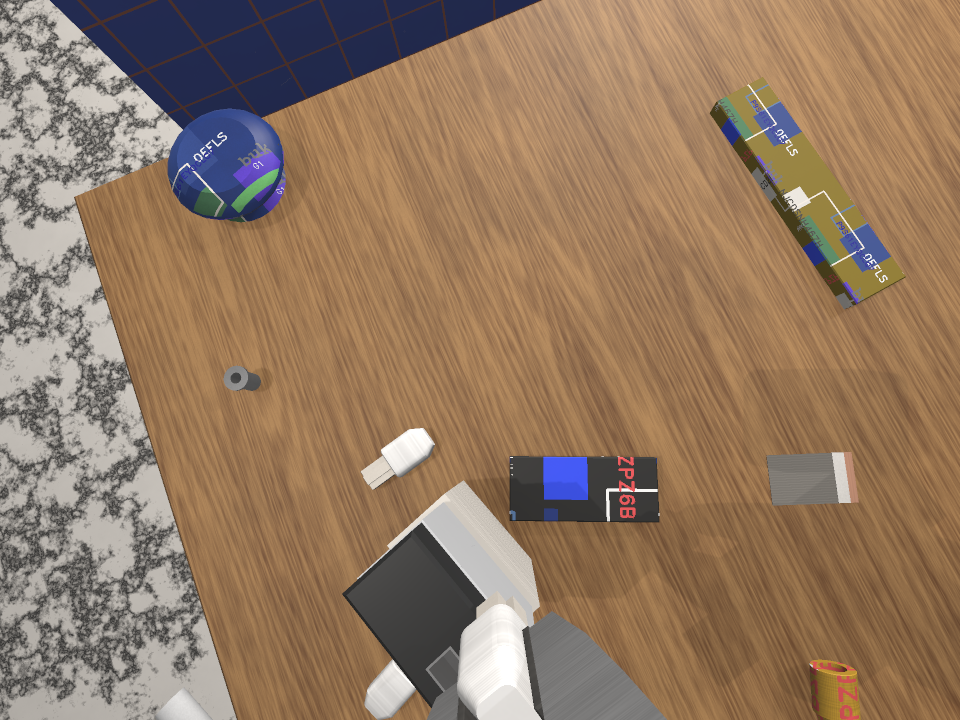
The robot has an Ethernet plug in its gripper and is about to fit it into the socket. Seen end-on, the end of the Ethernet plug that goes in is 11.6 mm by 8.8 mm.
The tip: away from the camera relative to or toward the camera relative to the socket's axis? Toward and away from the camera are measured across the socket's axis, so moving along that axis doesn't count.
Toward

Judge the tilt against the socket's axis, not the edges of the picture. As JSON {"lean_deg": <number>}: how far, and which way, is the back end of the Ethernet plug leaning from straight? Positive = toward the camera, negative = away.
{"lean_deg": -8}

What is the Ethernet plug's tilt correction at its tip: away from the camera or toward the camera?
The tip needs 8° away from the camera.

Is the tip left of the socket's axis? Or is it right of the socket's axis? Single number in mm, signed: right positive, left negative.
8.8

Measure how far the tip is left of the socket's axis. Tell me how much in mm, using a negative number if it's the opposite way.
-8.8

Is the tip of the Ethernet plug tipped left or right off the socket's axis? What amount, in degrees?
Left, 4 degrees

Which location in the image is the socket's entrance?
(455, 679)

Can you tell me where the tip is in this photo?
(501, 617)

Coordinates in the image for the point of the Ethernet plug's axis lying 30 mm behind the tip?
(507, 687)

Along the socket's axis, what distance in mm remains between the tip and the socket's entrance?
1.4 mm

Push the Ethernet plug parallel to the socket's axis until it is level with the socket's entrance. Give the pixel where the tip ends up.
(501, 615)
